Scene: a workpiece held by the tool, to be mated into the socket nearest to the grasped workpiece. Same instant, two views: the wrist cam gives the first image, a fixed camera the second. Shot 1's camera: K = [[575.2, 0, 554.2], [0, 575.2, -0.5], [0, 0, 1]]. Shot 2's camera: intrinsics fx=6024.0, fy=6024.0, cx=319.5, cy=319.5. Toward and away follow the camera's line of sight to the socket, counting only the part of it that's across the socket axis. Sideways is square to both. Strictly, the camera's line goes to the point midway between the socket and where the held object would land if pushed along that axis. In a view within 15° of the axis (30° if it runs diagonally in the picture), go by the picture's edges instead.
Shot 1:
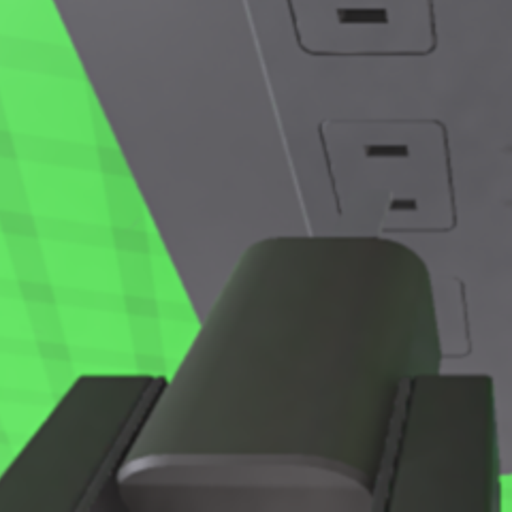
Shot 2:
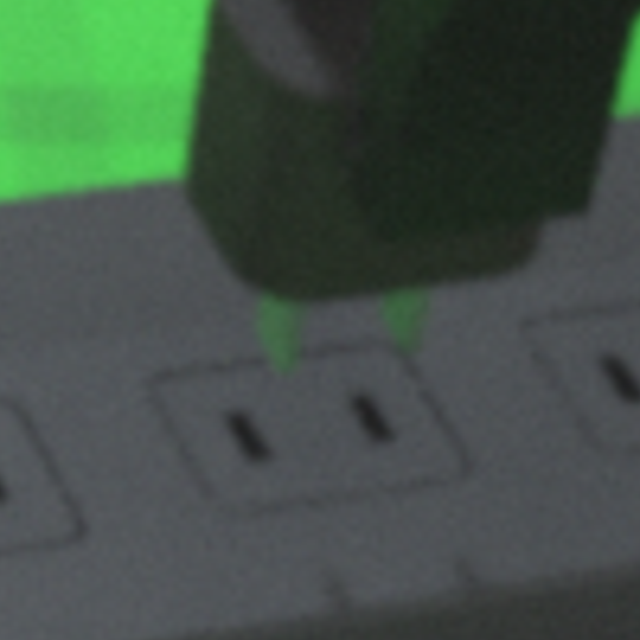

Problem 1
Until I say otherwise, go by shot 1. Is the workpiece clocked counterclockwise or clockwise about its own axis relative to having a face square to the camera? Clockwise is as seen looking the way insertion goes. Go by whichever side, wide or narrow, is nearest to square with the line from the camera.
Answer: Counterclockwise

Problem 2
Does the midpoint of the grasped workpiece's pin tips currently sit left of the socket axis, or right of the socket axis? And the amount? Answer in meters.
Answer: 0.000 m

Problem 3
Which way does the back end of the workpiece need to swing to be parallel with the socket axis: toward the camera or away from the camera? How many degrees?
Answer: 0°

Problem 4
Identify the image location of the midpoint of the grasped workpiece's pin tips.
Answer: (378, 220)

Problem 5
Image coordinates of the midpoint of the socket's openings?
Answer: (391, 178)

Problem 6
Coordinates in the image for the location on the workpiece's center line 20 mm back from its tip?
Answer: (336, 345)

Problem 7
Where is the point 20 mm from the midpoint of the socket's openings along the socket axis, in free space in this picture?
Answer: (356, 280)

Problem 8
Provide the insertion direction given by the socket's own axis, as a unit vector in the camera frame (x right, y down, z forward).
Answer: [0.00, -0.46, 0.89]

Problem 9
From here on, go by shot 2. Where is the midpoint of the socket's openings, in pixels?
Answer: (309, 427)

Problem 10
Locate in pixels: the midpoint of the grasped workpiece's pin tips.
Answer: (337, 345)

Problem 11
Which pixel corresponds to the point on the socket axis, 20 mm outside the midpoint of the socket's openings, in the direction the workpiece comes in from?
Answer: (337, 261)

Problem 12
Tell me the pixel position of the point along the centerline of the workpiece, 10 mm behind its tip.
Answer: (352, 261)

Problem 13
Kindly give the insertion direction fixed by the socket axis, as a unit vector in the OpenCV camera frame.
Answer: [-0.13, 0.78, 0.61]

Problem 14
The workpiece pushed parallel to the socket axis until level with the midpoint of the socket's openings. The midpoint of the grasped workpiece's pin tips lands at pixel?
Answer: (323, 430)

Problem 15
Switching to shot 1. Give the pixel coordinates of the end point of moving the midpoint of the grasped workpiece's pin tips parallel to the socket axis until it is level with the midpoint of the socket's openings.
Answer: (394, 173)

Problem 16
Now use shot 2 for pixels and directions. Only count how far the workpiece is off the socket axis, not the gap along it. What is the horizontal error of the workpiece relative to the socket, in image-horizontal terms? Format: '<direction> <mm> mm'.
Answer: right 1 mm

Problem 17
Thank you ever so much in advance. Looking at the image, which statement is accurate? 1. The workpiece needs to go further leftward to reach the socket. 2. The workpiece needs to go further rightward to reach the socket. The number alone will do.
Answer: 1
